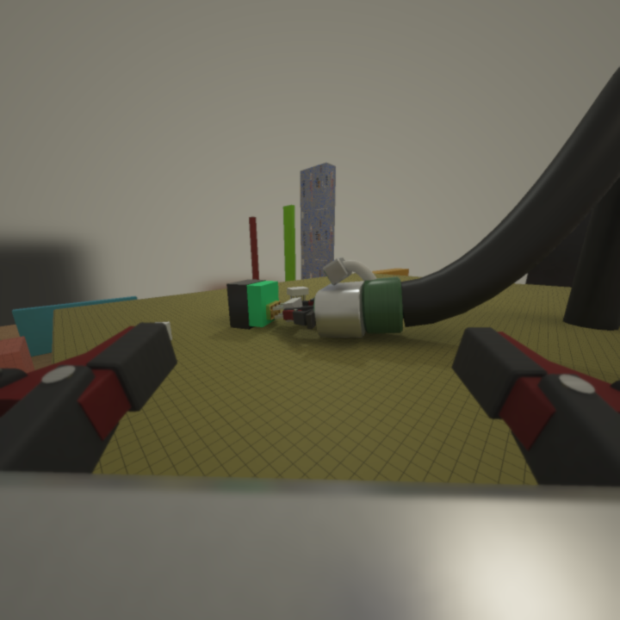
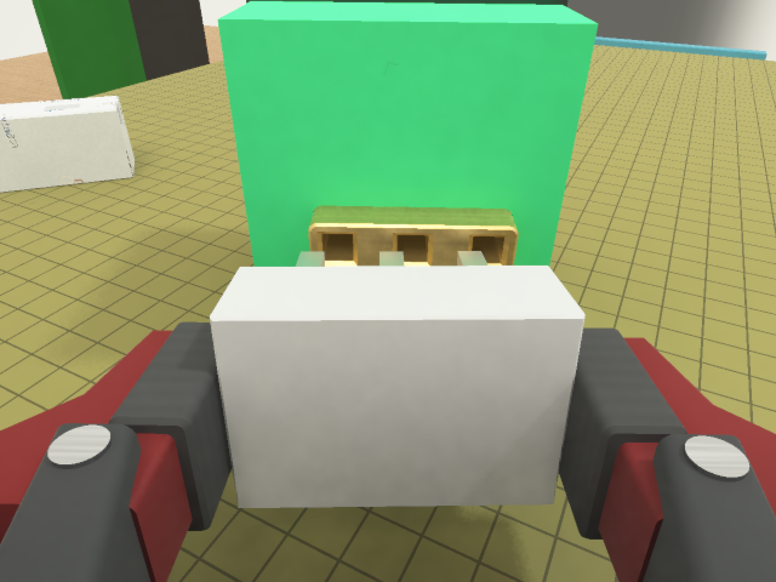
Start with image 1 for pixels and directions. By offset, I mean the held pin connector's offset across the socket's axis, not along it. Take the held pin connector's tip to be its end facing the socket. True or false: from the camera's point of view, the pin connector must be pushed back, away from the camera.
True
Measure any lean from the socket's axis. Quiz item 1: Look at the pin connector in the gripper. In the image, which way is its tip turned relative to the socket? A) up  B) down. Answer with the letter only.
B
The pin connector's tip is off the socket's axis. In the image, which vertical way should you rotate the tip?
Up
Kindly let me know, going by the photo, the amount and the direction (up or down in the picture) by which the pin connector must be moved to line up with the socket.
Up, 0.8 mm
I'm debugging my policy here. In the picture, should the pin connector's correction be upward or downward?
Upward
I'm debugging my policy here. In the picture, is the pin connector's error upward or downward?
Downward
